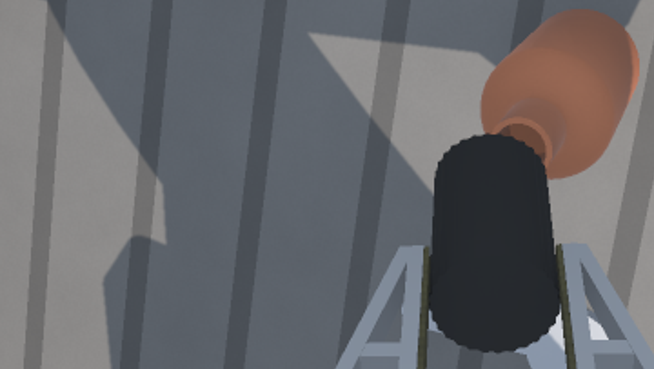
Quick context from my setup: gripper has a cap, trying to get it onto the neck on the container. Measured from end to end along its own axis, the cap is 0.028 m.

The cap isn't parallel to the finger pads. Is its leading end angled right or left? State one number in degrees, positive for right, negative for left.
0
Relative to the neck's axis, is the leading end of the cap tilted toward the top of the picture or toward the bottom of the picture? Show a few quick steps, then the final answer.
Leading end at [490, 179]
20 mm back along its center line: [493, 265]
If it were straight, that would be at [455, 225]
The difference has a component of 40.6 px toward the bottom of the picture
At about 6.61 px/mm, that's 40.6 / 6.61 = 6.1 mm
Its back end leans asin(6.1 / 20) = 18° that way, so its leading end points toward the top of the picture
Answer: Up
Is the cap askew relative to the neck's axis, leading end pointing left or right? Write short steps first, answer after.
Leading end at [490, 179]
20 mm back along its center line: [493, 265]
If it were straight, that would be at [455, 225]
The difference has a component of 34.9 px right
At about 6.81 px/mm, that's 34.9 / 6.81 = 5.1 mm
Its back end leans asin(5.1 / 20) = 15° that way, so its leading end points left
Answer: Left
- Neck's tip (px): [519, 149]
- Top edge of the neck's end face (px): [520, 117]
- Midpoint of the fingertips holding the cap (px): [493, 256]
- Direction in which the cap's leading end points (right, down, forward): [0.03, -0.47, 0.88]
